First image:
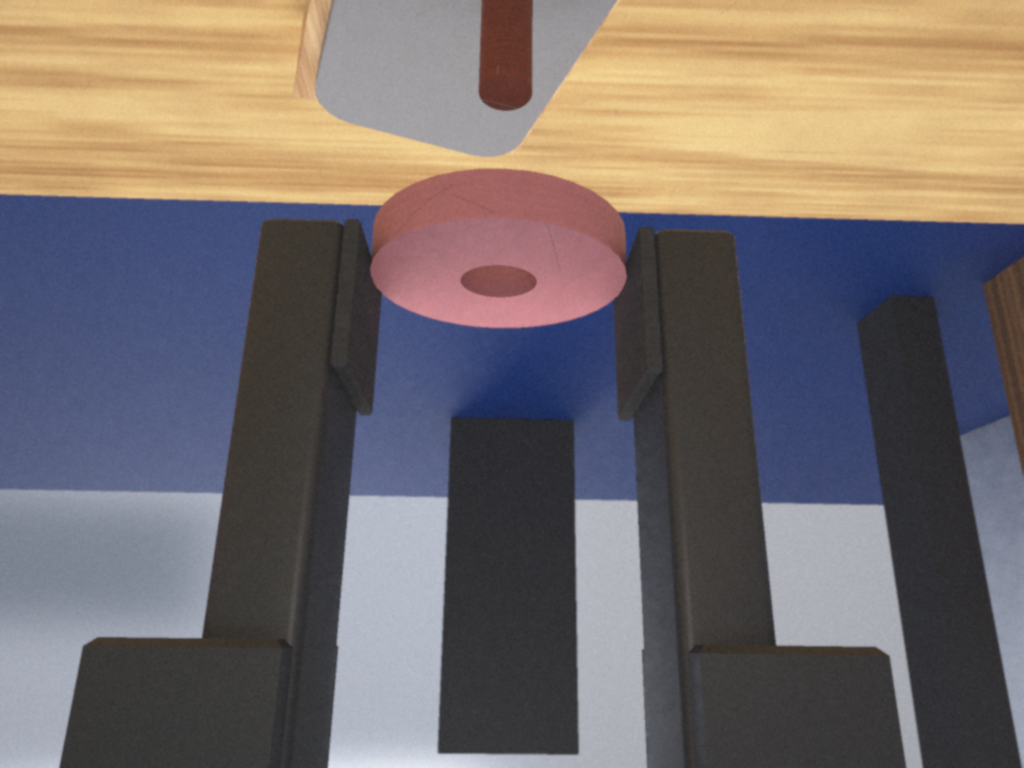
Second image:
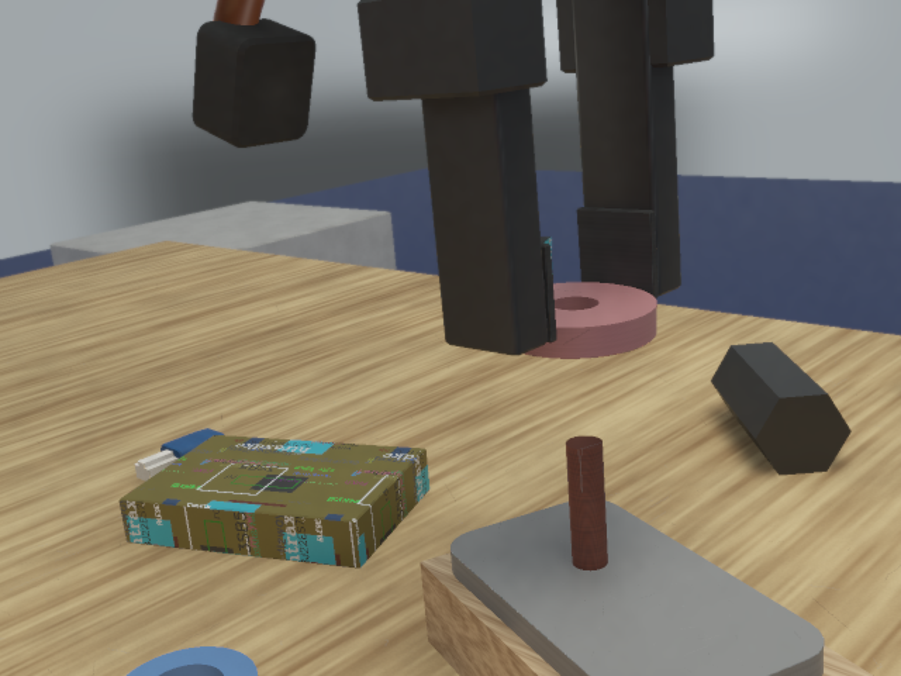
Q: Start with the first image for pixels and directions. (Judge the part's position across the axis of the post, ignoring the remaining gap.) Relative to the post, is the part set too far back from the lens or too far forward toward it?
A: Too far forward toward the lens, 1 mm.

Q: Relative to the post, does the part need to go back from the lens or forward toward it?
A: Back from the lens, 1 mm.

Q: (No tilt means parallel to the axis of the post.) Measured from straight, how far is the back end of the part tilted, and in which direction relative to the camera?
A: 2°, away from the camera

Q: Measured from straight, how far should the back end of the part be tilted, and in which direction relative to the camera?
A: 2°, toward the camera
